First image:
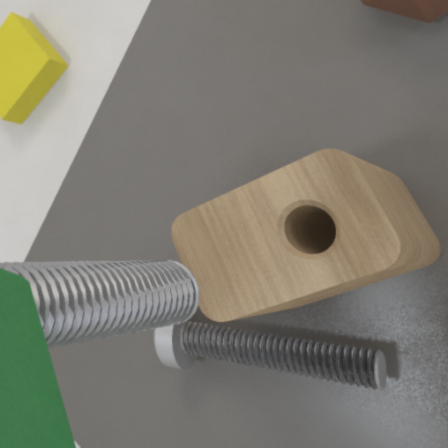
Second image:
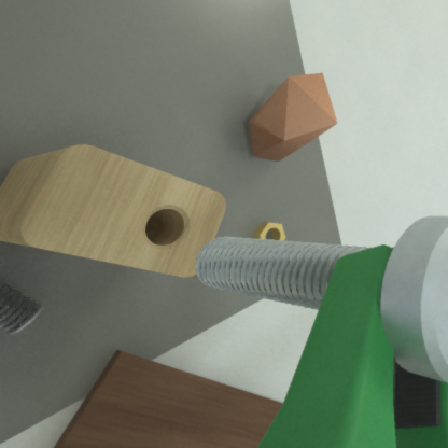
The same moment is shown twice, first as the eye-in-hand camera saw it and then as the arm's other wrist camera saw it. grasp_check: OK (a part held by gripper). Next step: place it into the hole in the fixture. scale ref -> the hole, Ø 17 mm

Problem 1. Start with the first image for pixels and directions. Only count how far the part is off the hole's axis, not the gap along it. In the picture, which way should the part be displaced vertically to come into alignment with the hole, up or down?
Up
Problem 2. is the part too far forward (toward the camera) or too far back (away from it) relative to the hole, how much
too far back, 9.6 mm
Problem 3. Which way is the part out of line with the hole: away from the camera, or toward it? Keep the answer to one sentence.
It is out of line away from the camera.
